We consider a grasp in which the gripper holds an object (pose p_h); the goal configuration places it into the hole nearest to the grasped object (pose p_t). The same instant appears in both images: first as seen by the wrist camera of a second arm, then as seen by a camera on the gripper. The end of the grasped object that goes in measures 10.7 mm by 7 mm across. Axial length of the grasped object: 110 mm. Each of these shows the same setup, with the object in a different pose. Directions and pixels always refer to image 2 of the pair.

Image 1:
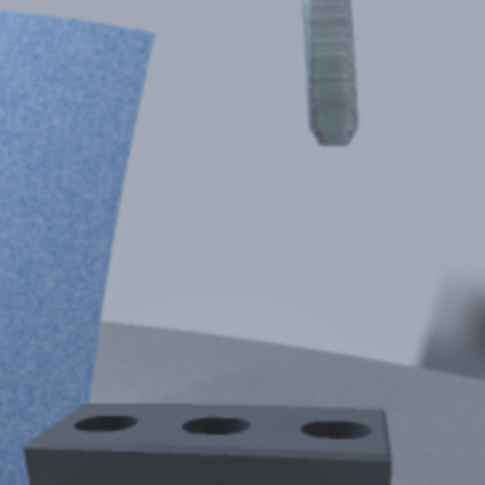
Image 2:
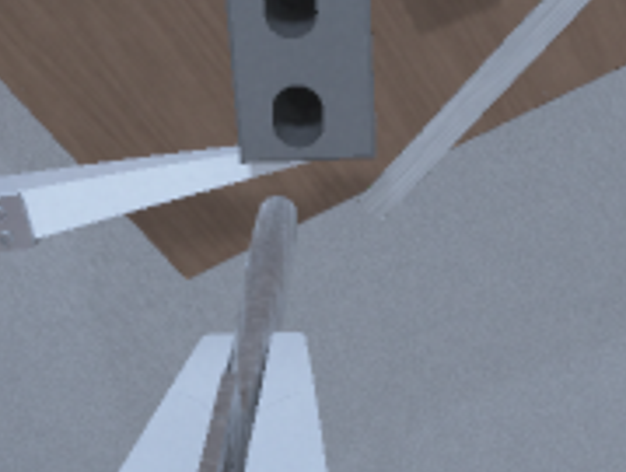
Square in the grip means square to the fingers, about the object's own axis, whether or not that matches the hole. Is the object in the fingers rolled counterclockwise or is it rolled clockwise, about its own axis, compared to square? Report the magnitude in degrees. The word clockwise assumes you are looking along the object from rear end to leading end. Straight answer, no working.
0 deg
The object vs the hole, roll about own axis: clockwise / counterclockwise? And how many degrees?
0 deg
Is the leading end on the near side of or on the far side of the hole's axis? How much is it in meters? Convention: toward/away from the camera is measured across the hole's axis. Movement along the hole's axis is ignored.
0.0002 m to the near side
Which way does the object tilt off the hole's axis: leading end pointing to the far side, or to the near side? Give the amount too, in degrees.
0 deg
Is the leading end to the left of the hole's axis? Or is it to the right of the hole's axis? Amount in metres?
0.0005 m right
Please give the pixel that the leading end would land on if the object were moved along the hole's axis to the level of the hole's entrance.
[300, 116]
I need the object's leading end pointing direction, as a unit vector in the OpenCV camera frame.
[0.09, -0.48, 0.87]

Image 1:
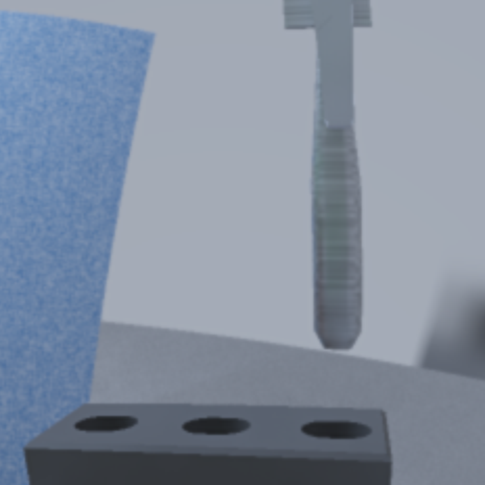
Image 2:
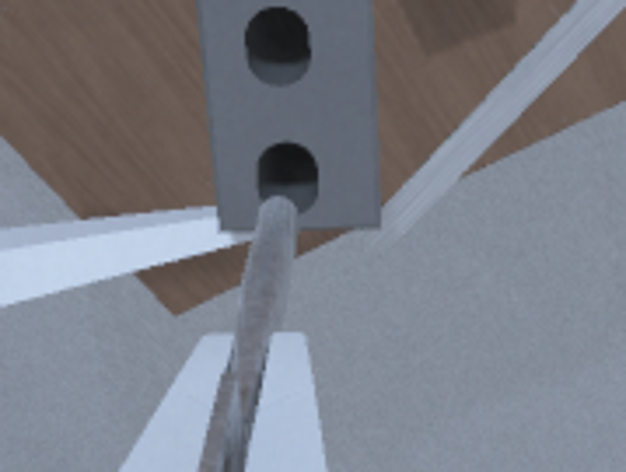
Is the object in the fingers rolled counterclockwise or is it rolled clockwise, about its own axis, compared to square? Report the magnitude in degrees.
0 deg
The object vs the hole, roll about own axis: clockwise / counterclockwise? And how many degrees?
0 deg
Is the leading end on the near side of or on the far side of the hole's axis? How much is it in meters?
0.0000 m
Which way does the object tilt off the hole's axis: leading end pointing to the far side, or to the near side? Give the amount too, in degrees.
0 deg
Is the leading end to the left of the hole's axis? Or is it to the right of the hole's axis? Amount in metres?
0.0000 m
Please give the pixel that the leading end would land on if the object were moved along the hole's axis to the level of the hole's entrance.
[287, 179]
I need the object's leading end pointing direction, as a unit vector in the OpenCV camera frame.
[0.10, -0.48, 0.87]

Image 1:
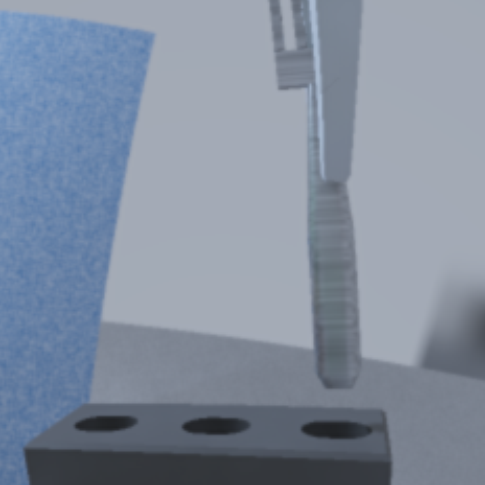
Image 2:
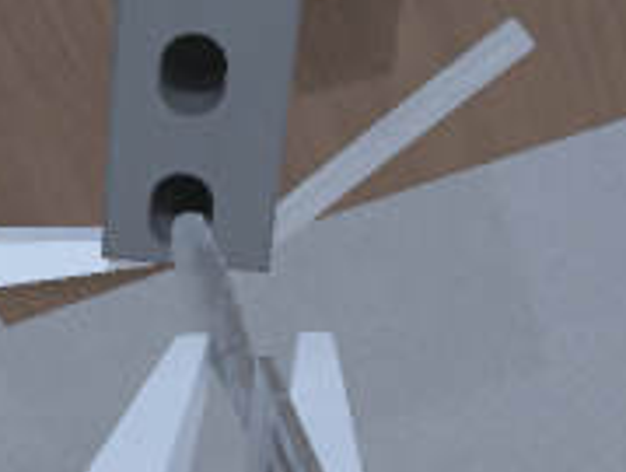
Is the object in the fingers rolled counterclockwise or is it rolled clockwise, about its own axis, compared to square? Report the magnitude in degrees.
10 deg clockwise
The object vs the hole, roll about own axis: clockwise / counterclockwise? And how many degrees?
0 deg
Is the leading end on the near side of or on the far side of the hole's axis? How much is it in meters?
0.0003 m to the far side
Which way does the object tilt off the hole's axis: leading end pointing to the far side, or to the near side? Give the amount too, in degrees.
4 deg to the far side
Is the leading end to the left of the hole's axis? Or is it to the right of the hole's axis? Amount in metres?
0.0016 m right
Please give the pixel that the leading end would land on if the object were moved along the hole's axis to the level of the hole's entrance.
[188, 214]
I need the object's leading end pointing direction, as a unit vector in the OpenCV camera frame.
[-0.19, -0.42, 0.89]

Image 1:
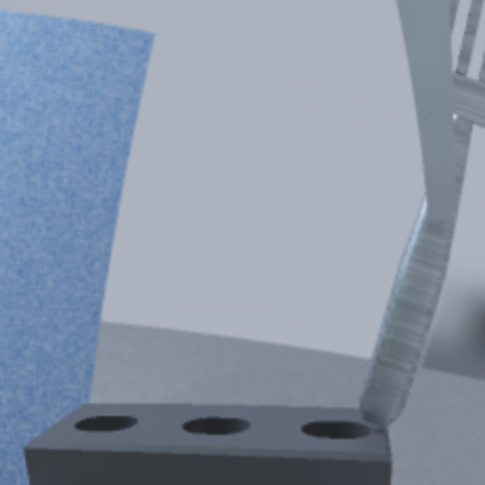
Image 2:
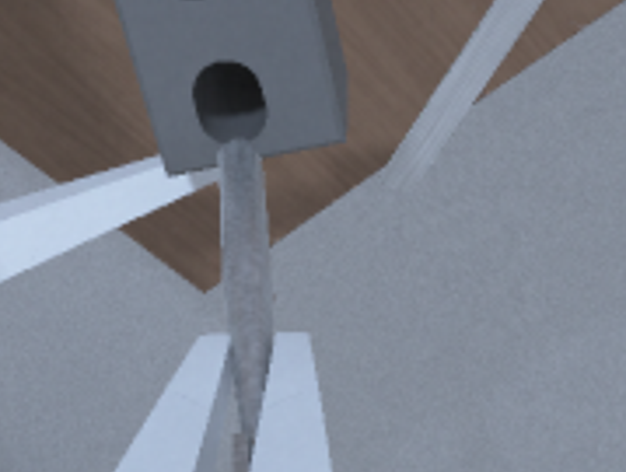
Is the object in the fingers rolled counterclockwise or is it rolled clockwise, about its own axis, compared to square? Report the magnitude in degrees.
10 deg counterclockwise
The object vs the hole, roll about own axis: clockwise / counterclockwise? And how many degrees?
1 deg counterclockwise
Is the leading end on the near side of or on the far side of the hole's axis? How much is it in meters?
0.0076 m to the far side
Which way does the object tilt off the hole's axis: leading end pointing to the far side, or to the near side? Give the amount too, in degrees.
12 deg to the near side
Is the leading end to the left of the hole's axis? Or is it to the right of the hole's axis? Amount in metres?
0.0046 m right
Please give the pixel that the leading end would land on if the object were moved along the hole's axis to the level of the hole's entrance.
[241, 147]
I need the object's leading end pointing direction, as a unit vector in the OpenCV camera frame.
[-0.05, -0.71, 0.70]
